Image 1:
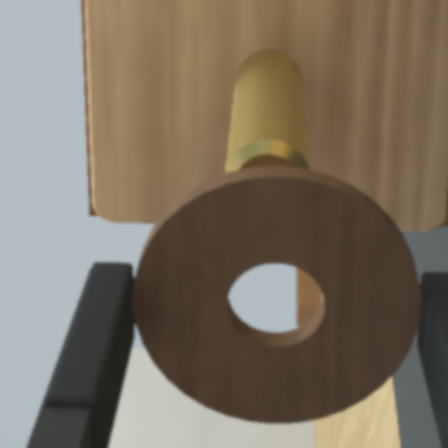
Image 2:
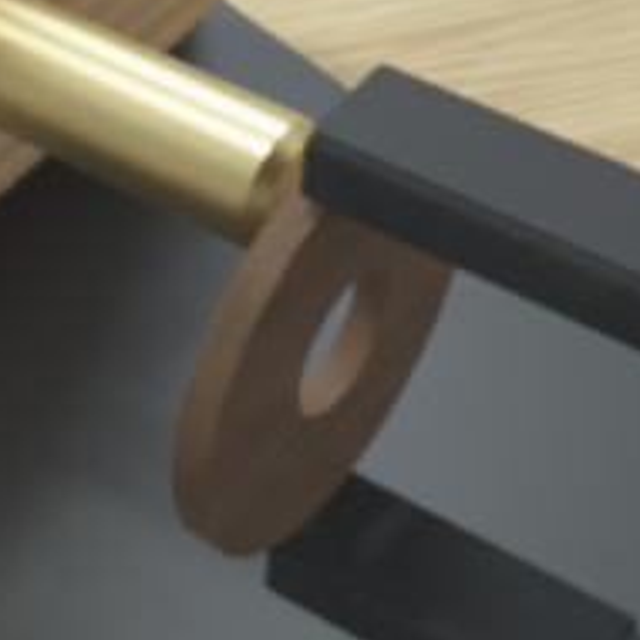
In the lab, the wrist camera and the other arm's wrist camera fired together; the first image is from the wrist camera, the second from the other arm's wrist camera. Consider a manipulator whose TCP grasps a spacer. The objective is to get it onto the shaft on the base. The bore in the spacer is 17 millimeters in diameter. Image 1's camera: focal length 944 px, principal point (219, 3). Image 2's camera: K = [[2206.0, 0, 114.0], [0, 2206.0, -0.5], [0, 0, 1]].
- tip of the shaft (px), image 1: (267, 184)
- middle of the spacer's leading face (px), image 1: (275, 291)
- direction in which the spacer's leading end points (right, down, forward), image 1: [0.04, -0.30, 0.95]
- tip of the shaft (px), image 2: (295, 192)
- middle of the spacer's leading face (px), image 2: (311, 324)
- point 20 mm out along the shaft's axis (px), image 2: (452, 265)
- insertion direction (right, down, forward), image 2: [-0.81, -0.35, 0.46]
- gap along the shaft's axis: 11.7 mm
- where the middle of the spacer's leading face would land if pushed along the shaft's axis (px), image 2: (219, 279)
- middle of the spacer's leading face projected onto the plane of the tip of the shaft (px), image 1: (275, 258)

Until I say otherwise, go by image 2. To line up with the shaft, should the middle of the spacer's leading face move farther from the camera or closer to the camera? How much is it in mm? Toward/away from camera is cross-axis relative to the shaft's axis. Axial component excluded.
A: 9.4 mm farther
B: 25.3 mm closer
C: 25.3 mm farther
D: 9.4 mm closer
A

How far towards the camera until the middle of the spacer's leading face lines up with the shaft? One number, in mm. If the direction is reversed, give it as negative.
-9.4

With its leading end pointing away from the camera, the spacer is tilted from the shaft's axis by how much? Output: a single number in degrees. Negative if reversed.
+1

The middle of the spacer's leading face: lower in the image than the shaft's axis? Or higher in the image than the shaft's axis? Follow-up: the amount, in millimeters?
lower, 12.2 mm

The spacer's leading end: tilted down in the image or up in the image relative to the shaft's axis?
up

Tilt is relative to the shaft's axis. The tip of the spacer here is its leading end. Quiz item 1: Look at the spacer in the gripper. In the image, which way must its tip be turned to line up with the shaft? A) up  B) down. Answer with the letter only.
B

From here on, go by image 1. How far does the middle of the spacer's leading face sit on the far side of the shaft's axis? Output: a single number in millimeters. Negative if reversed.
+15.3

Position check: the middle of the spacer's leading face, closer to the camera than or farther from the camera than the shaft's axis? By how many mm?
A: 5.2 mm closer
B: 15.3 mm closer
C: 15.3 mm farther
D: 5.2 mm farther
C
